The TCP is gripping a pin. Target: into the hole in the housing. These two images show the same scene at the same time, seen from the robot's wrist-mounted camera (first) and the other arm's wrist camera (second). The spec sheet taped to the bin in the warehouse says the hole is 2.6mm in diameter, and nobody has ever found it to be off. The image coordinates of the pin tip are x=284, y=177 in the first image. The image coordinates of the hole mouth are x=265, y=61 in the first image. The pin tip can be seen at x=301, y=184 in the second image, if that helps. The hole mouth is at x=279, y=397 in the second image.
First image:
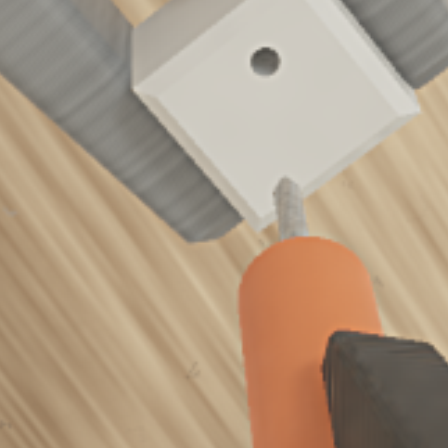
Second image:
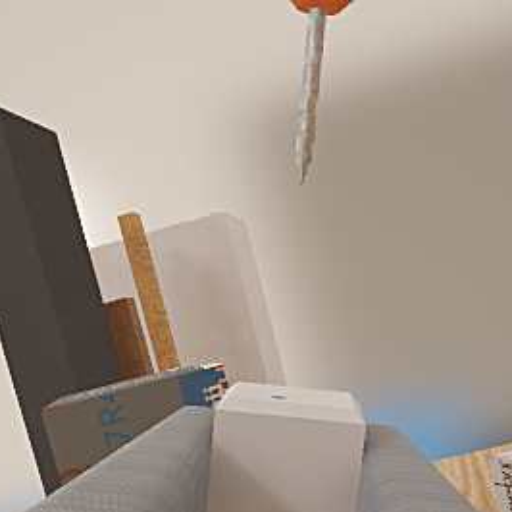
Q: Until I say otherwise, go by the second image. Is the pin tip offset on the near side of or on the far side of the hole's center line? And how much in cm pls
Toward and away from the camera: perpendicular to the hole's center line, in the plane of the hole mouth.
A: Far side, 0.01 cm
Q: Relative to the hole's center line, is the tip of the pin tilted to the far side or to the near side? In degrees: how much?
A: 0 degrees
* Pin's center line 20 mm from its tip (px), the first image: x=303, y=289
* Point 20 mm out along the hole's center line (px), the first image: x=279, y=147
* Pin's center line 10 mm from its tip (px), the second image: x=309, y=96
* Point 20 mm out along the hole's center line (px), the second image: x=295, y=234
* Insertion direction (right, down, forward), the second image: [-0.10, 0.97, 0.20]
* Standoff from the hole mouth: 2.59 cm
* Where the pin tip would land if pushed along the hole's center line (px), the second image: x=280, y=397
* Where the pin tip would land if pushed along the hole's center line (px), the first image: x=265, y=63
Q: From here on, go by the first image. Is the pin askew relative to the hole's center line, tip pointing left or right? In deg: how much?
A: 0 degrees
